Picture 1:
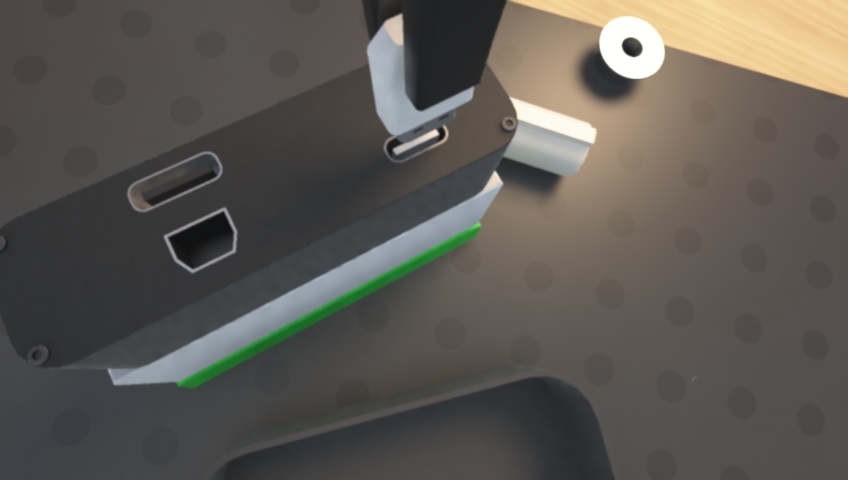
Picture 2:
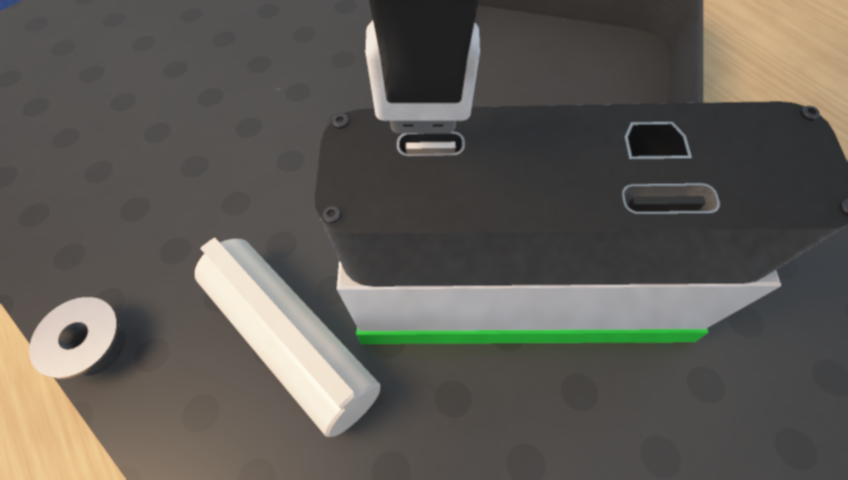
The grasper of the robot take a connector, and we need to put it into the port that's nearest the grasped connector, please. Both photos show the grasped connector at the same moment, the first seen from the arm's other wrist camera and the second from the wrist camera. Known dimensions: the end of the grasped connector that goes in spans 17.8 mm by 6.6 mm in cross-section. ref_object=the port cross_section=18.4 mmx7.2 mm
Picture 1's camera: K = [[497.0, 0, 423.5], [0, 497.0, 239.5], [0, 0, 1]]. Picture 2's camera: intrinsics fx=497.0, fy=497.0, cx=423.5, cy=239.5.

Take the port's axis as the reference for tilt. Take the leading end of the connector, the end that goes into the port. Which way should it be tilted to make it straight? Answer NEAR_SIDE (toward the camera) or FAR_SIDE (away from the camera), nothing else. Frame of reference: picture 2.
NEAR_SIDE

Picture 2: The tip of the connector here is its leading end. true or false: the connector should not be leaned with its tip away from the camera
true

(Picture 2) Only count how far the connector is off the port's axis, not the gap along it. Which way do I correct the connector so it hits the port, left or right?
right
